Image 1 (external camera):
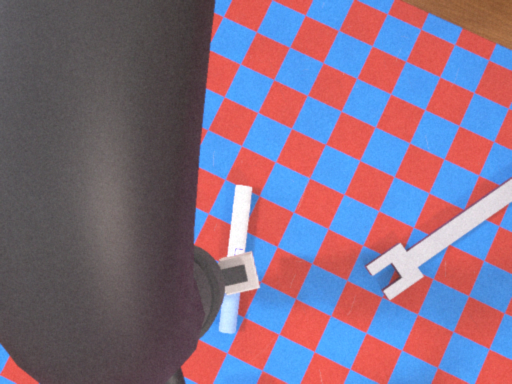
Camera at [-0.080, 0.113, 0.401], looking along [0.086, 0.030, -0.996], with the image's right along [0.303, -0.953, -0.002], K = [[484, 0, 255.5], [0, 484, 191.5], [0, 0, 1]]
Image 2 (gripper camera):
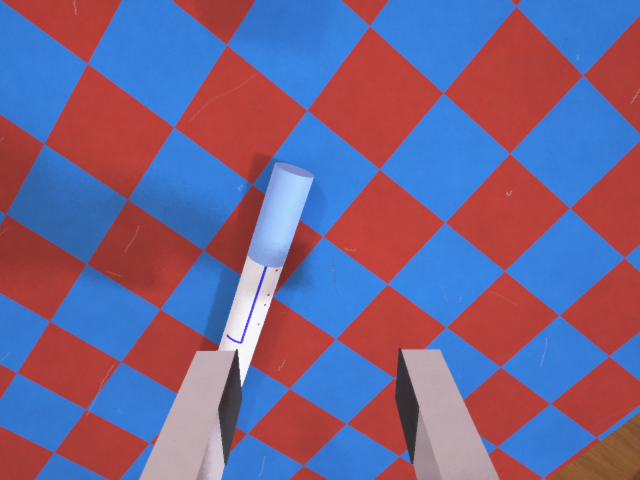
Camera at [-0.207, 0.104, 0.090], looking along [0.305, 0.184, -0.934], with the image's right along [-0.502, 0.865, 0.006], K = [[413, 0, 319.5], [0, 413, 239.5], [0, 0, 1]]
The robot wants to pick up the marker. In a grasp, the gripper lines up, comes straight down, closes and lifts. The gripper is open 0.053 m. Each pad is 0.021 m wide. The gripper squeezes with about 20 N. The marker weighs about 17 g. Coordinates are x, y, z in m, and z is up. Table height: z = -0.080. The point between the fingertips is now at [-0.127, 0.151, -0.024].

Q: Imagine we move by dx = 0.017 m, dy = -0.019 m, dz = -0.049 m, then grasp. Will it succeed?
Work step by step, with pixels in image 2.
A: Open fingertips: [205, 311] and [322, 311]
Their height above the table: 0.007 m
Way in: clear.
The fingers overlap it by 0.009 m from their tips.
Width at the pads: 0.021 m
Once gripped, the pads press on it head-on.
Weight: about 17 g
Center of mass: [247, 315], 0.001 m horizontally from the middle of where it's gripped
The pads can hold that.
Answer: Yes

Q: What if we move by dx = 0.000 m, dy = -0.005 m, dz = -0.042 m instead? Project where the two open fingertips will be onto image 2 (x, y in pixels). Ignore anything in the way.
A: [247, 306] and [370, 305]

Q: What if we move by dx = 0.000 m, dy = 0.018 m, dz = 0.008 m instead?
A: [285, 413] and [447, 412]

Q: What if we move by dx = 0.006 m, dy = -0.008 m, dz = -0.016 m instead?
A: [221, 350] and [362, 349]

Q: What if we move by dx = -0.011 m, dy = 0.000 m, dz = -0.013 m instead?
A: [260, 328] and [407, 327]
